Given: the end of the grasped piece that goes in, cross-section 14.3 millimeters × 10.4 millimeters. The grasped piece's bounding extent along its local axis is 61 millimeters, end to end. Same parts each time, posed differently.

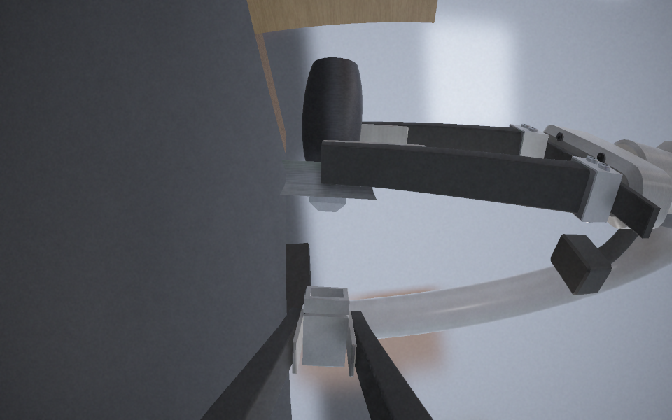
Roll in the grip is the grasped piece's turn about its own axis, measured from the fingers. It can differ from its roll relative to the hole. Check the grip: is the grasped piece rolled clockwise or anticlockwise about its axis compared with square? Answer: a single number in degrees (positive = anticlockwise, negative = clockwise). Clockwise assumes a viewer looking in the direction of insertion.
1.6
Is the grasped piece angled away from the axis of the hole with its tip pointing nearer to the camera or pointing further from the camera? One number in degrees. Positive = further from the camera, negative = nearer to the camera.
-2.4
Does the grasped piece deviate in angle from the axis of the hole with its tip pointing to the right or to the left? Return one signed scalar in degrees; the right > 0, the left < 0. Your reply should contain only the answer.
0.0
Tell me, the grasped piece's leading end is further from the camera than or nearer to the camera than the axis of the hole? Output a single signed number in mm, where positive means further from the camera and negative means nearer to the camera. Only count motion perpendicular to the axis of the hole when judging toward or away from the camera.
-6.6
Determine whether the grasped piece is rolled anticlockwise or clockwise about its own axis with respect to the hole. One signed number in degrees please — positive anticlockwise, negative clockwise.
1.2
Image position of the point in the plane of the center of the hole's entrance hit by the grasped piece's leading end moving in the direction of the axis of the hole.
[323, 297]
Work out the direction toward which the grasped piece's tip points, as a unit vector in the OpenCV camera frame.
[-0.05, 1.00, 0.07]

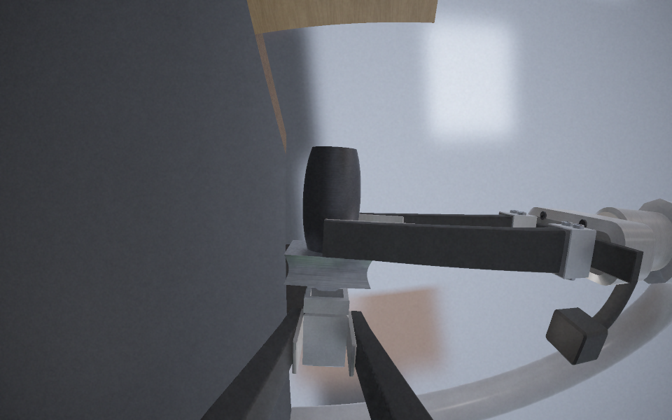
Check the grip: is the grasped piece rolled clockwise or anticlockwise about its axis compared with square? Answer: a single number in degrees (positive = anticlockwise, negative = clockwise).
0.0
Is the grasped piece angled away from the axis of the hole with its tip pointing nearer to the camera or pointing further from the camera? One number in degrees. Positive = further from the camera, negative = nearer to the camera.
0.0
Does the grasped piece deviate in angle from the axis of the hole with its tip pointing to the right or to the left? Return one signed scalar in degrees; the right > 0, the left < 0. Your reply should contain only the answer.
0.0
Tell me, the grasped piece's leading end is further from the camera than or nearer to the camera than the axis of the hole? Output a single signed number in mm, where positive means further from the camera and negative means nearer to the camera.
-0.1
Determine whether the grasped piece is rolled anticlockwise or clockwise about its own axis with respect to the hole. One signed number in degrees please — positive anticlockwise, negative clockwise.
0.0
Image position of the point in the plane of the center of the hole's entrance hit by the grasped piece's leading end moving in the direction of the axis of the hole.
[326, 292]
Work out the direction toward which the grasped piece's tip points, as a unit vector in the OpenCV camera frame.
[-0.05, 0.99, 0.11]

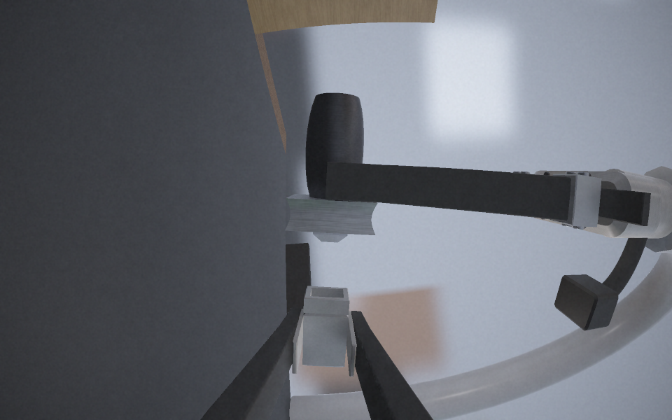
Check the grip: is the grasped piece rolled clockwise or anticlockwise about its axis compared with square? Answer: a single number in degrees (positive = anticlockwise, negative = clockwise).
0.0
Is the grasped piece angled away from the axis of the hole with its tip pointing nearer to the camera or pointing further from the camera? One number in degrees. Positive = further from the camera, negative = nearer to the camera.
0.0
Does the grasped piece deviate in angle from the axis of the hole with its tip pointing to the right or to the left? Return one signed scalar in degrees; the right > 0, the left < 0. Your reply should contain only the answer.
0.0
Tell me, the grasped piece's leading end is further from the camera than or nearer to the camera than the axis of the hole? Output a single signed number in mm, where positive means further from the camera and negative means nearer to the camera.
0.0
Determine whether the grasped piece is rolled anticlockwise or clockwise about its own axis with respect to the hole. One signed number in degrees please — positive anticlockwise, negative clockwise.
0.0
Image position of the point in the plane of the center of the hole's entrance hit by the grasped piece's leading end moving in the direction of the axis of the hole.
[327, 292]
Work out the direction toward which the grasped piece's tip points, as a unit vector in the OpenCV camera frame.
[-0.05, 0.99, 0.11]

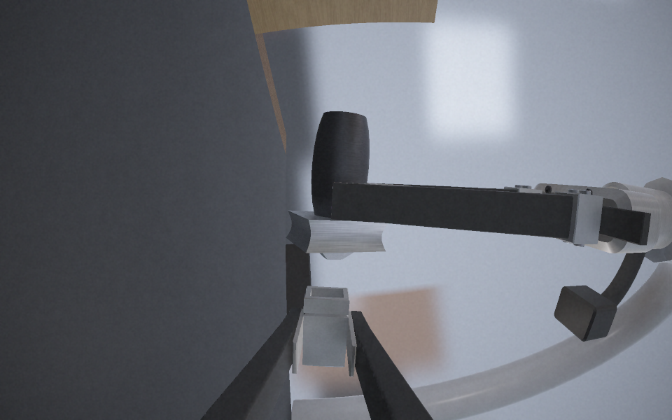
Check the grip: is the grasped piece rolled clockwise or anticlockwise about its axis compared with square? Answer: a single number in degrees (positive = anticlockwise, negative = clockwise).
23.6
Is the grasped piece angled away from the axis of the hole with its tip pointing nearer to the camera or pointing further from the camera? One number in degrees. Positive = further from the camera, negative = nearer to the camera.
-1.0
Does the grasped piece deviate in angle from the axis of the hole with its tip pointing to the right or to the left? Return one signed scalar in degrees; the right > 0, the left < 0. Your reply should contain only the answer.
-1.8
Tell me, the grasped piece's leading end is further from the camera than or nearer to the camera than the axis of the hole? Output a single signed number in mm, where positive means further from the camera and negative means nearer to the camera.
0.0
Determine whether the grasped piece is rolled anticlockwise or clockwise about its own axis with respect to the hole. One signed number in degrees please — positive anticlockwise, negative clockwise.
23.6
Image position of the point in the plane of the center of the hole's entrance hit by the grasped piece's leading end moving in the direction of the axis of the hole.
[330, 292]
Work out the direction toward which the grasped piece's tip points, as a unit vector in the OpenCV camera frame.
[-0.09, 0.99, 0.09]

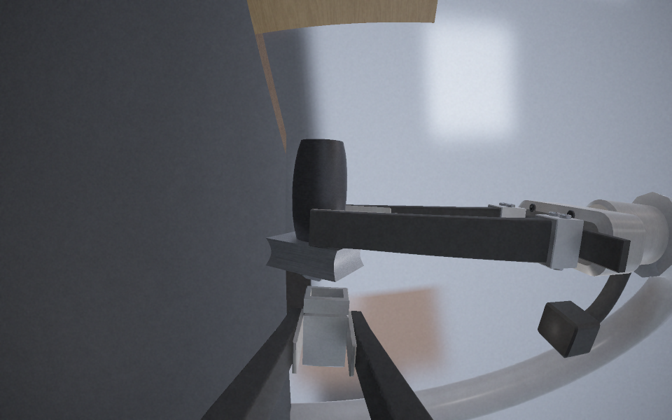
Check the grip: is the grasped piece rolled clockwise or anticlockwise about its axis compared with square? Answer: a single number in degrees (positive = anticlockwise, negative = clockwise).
-28.4
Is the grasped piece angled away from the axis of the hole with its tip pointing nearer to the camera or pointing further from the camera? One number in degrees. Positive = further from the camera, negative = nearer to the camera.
0.0
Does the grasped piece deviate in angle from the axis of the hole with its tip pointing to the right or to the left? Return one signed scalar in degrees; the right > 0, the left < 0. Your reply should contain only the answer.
0.0
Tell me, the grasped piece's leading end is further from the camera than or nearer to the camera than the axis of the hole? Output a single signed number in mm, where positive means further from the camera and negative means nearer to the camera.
4.2
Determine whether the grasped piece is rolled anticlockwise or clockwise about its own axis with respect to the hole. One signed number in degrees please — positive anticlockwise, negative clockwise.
-28.4
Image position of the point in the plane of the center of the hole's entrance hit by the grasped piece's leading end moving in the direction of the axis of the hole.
[315, 288]
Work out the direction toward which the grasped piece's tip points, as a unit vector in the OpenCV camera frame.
[-0.05, 0.99, 0.11]

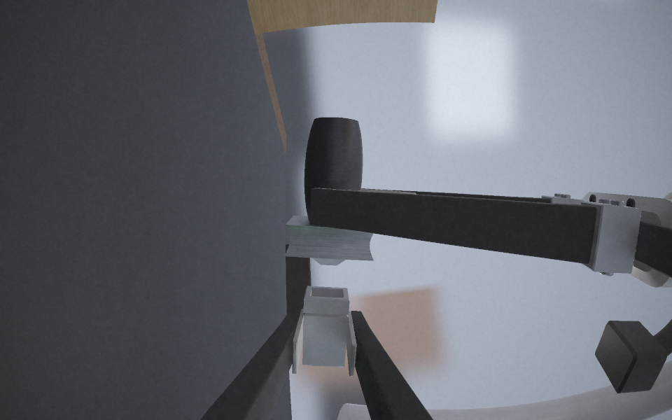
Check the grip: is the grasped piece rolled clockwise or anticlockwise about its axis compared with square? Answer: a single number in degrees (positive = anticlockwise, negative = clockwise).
19.2
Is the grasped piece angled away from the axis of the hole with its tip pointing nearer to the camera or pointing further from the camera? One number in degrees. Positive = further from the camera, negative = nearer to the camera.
0.0
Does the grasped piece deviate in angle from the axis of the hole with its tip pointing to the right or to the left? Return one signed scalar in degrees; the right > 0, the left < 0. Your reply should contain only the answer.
0.0
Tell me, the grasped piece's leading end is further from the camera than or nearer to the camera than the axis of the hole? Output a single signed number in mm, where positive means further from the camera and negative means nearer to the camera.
0.0
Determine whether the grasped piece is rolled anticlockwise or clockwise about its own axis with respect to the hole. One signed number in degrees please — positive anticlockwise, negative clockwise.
0.0
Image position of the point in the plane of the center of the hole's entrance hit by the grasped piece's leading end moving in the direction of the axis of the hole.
[327, 292]
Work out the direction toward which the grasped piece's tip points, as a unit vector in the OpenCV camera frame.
[-0.05, 0.99, 0.11]

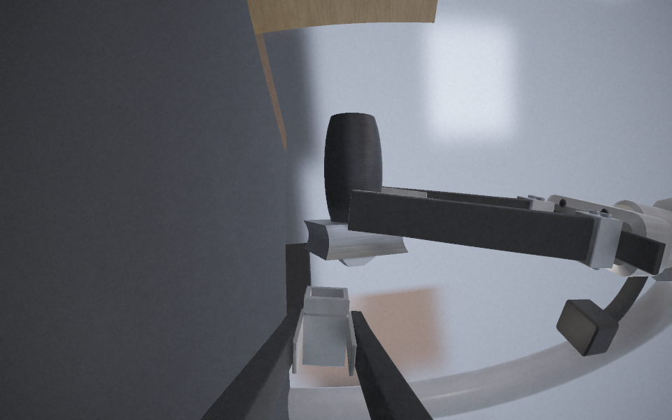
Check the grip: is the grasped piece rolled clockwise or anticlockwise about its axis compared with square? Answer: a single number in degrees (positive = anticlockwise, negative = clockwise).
21.4
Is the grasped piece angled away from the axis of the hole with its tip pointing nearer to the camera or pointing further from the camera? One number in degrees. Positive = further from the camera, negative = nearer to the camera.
-3.8
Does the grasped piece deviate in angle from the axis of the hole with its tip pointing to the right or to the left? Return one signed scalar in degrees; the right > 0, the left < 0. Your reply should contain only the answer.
3.7
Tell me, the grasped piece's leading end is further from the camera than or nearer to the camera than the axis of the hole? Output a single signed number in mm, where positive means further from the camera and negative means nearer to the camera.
-5.6
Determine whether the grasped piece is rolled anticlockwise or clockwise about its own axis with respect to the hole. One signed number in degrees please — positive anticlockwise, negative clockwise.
21.0
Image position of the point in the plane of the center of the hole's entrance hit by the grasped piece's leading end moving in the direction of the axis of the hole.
[351, 298]
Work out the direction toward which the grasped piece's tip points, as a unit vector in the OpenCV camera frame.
[0.01, 1.00, 0.04]

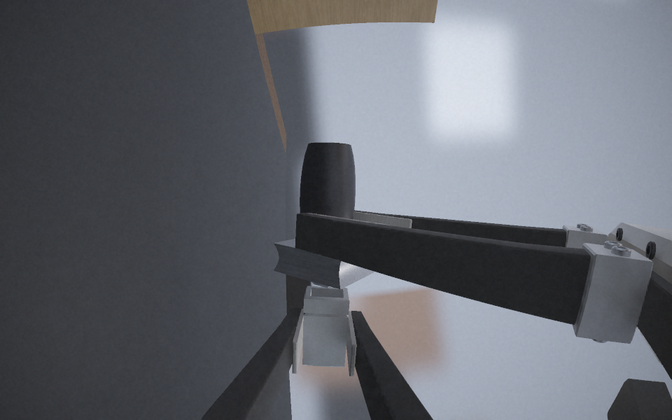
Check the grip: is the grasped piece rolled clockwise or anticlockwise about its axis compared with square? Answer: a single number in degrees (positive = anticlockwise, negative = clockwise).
0.0
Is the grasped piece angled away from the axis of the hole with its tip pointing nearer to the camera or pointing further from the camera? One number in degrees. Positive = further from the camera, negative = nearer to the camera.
-0.3
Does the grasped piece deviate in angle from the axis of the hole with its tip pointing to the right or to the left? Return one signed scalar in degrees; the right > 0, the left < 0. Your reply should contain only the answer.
0.7
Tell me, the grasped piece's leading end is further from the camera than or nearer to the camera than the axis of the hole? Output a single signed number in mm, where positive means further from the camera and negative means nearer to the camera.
0.8
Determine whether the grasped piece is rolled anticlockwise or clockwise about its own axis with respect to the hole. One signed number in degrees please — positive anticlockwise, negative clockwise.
-33.9
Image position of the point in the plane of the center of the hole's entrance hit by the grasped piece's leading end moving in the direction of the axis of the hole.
[323, 291]
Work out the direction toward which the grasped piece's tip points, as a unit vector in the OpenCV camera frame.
[-0.04, 0.99, 0.10]
